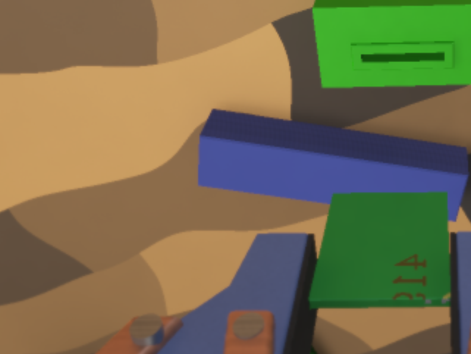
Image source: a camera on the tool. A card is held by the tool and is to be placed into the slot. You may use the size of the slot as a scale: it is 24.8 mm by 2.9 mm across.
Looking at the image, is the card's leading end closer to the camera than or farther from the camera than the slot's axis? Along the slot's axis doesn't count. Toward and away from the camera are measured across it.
closer
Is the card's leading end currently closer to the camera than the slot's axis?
yes
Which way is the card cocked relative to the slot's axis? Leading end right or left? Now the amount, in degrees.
0.5° right
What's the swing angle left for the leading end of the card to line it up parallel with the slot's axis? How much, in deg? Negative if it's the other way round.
0.5
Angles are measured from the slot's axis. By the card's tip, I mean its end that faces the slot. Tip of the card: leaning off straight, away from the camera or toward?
Away
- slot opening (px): [402, 57]
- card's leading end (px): [390, 196]
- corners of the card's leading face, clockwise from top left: [332, 192], [447, 191], [447, 199], [333, 200]
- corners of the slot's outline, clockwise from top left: [360, 54], [444, 52], [444, 60], [361, 62]
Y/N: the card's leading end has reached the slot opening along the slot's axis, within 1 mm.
no
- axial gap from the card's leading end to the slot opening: 68 mm
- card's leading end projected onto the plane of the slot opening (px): [402, 41]
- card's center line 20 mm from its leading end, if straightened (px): [384, 267]
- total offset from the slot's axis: 5 mm
